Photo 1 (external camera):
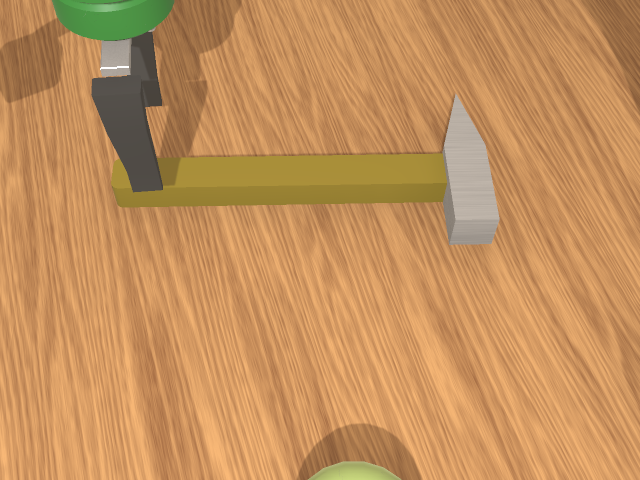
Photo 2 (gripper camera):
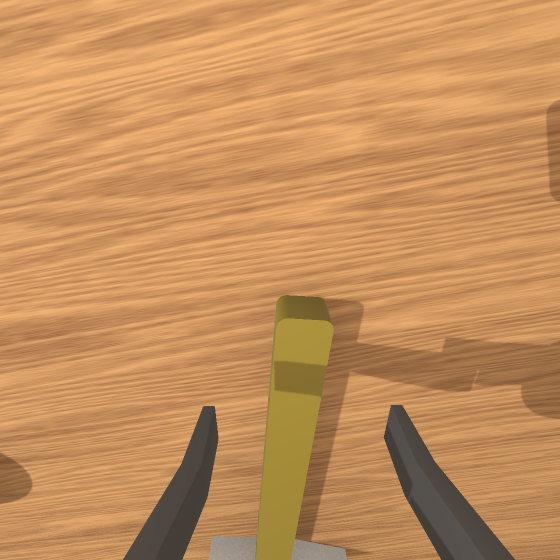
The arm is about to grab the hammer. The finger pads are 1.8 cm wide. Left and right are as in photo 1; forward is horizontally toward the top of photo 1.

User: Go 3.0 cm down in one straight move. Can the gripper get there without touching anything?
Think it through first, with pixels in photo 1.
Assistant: Path of the gripper's tip: [148, 144] to [154, 174]
Height above the table: 5.0 cm to 2.0 cm
Nothing is in the way.
Answer: Yes.
